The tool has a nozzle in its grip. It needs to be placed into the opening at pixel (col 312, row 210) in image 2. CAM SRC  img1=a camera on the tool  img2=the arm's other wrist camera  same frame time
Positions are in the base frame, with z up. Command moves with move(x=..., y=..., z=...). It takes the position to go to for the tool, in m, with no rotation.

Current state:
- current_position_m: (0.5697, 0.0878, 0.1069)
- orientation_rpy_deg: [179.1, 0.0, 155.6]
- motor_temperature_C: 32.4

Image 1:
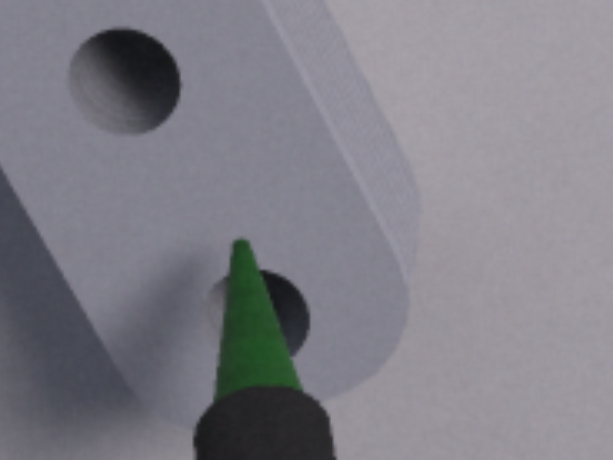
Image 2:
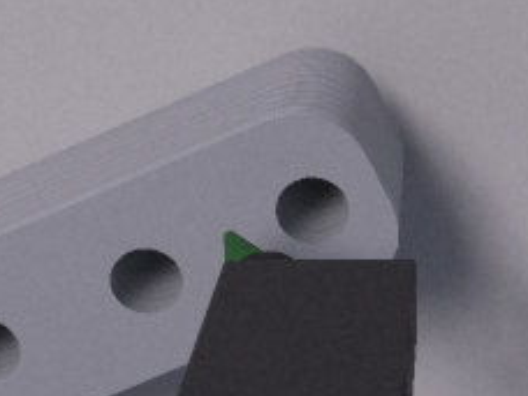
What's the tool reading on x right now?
0.5697
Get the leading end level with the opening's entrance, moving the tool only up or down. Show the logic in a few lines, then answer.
Now at (0.5697, 0.0878, 0.1069)
Move by (0.0000, 0.0000, -0.0095)
x: 0.5697 + 0.0000 = 0.5697
y: 0.0878 + 0.0000 = 0.0878
z: 0.1069 - 0.0095 = 0.0974
=> move(x=0.5697, y=0.0878, z=0.0974)
